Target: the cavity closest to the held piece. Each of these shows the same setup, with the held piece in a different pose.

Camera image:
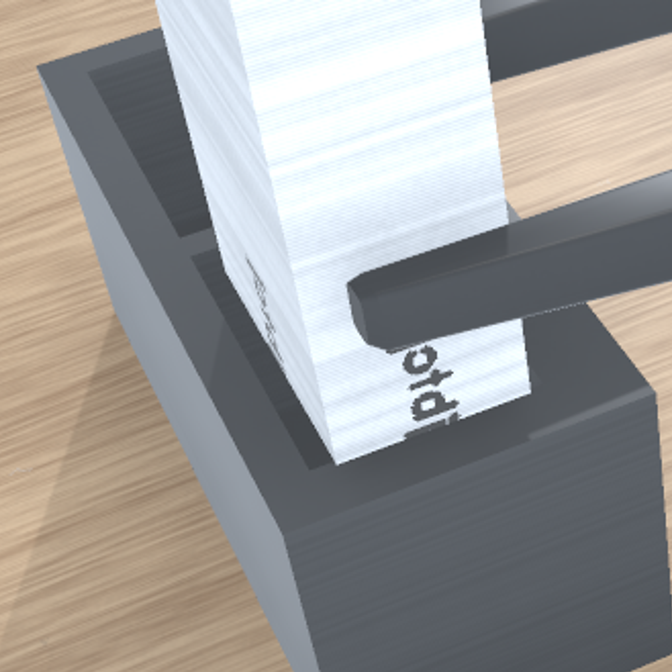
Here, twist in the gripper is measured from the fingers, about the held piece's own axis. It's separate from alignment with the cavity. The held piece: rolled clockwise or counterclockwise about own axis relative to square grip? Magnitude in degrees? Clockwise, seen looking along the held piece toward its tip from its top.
Clockwise, 0.1°
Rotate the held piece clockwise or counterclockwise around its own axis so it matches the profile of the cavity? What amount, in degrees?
0.0°
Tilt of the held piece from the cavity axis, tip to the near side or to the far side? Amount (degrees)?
Near side, 0.1°
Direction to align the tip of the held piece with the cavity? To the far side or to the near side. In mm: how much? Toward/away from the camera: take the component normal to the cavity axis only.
Far side, 6.7 mm
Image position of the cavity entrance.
[358, 317]
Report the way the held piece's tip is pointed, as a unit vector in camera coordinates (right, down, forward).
[0.08, 0.69, 0.72]

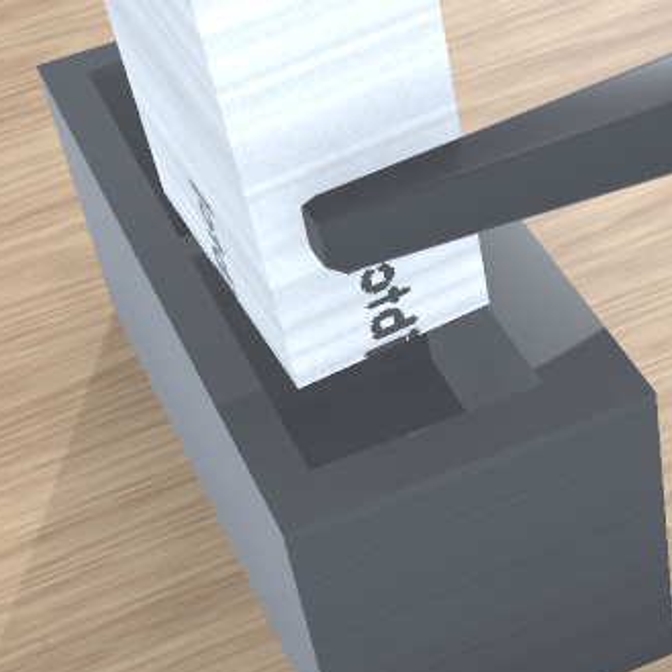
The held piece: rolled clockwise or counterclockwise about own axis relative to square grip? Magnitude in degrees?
Clockwise, 0.1°
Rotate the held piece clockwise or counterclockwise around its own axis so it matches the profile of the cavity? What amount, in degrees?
Clockwise, 3.9°
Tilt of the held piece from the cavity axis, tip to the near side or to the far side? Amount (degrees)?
Far side, 4.0°
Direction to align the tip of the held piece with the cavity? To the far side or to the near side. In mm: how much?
Far side, 1.9 mm
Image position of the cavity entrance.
[358, 317]
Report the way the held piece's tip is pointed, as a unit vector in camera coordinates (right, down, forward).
[0.09, 0.64, 0.77]

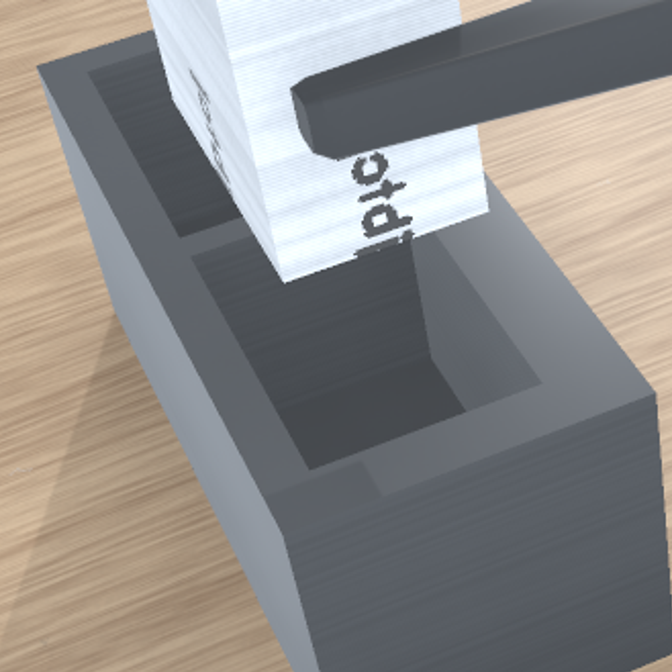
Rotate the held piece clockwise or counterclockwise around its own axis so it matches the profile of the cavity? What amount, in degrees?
0.0°
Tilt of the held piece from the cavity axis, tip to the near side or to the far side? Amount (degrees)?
0.0°
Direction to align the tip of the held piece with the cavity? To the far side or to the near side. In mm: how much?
0.0 mm
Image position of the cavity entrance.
[358, 317]
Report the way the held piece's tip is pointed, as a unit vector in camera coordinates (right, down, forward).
[0.08, 0.69, 0.72]

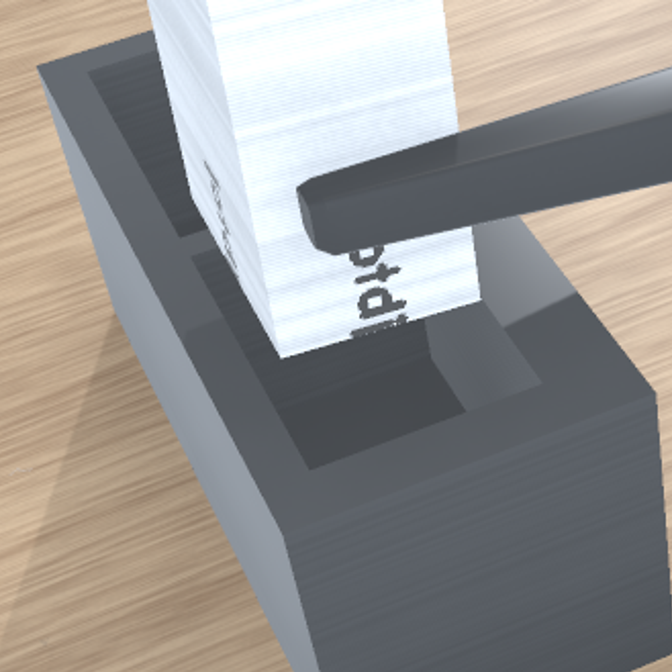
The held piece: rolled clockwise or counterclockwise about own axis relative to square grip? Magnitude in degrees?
Clockwise, 0.1°
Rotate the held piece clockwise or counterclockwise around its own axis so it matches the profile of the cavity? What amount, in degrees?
Counterclockwise, 1.9°
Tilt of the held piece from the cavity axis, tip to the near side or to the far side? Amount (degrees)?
Near side, 5.8°
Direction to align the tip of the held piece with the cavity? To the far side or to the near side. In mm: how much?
Near side, 2.4 mm
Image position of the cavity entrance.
[358, 317]
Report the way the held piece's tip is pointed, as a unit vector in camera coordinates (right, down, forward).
[0.08, 0.76, 0.64]

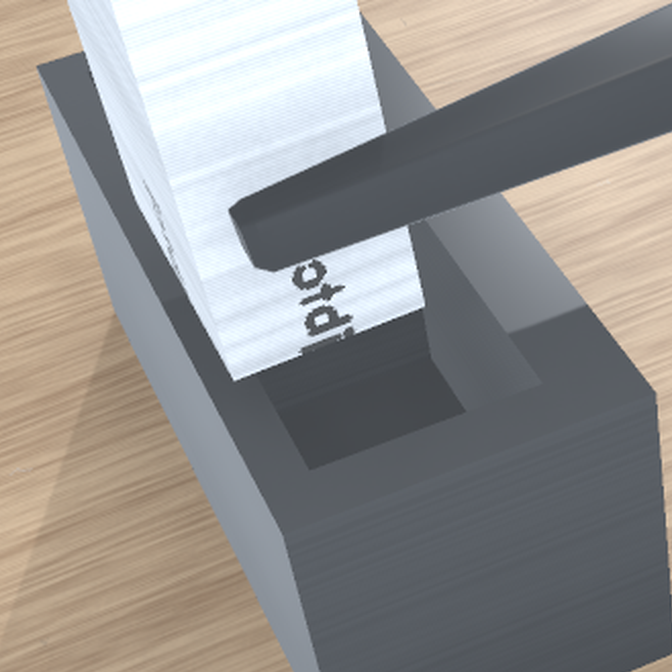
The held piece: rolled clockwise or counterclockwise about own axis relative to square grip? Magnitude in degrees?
0.0°
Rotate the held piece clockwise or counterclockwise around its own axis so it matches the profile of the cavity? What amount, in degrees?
0.0°
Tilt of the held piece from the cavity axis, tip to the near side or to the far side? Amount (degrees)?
Far side, 0.3°
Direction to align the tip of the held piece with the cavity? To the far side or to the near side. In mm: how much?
Near side, 6.9 mm
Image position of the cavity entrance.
[358, 317]
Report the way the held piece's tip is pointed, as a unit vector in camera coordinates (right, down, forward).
[0.12, 0.68, 0.72]

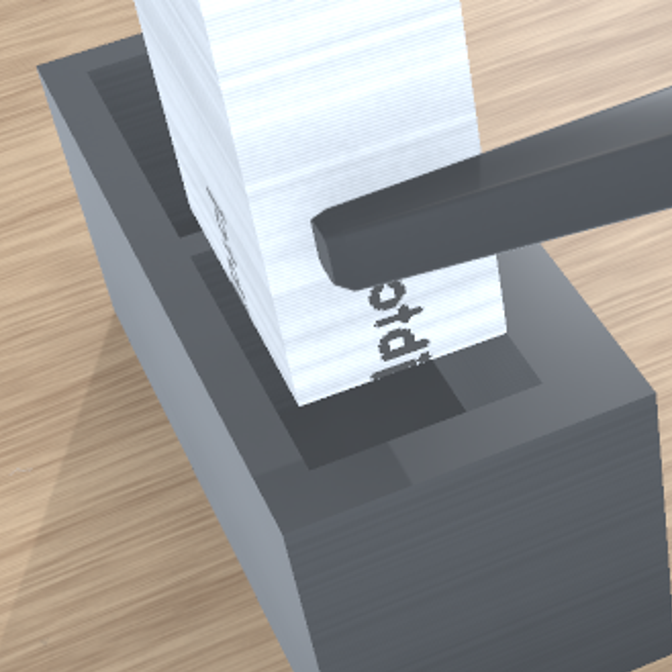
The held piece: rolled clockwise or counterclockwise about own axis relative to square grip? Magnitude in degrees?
Clockwise, 0.8°
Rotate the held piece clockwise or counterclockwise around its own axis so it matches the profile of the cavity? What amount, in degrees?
Counterclockwise, 0.8°
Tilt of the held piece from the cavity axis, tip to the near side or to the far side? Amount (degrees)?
0.0°
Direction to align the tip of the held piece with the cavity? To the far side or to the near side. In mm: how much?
Far side, 11.8 mm
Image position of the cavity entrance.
[358, 317]
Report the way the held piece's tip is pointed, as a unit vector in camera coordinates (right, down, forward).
[0.08, 0.69, 0.72]

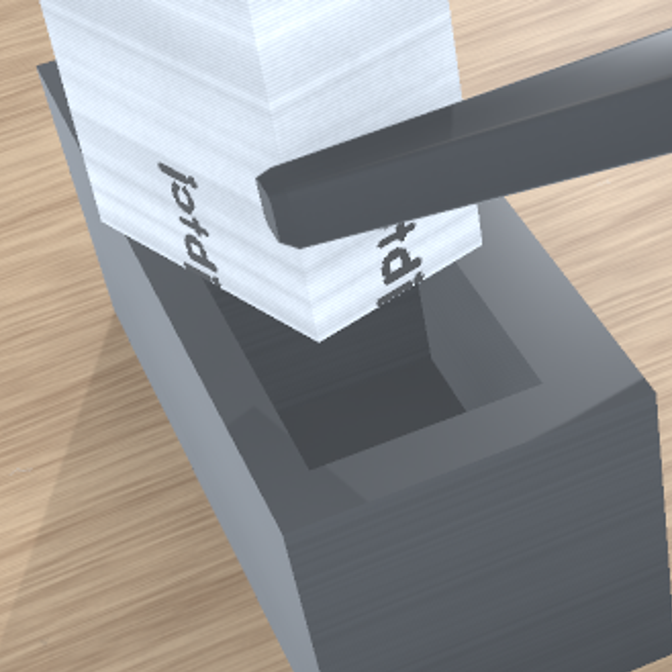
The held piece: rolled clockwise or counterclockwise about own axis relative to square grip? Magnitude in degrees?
Counterclockwise, 20.4°
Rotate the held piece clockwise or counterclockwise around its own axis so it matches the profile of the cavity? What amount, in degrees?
Clockwise, 20.5°
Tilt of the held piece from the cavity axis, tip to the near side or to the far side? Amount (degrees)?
Near side, 5.3°
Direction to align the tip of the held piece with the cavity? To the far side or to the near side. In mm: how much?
Far side, 5.1 mm
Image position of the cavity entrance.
[358, 317]
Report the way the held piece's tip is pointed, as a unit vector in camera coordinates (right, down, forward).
[0.09, 0.76, 0.65]

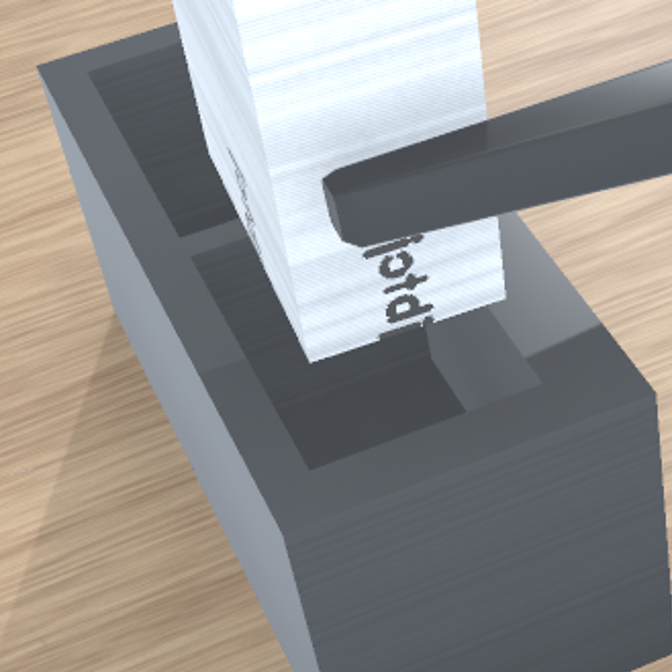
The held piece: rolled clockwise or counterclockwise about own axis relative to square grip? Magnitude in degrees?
0.0°
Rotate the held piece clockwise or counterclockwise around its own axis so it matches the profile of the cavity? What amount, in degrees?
Counterclockwise, 2.4°
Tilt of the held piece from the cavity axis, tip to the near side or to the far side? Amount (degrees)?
Far side, 5.4°
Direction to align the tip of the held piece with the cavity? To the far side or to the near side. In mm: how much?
Near side, 3.8 mm
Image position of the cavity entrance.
[358, 317]
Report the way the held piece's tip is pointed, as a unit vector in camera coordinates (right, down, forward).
[0.05, 0.63, 0.78]
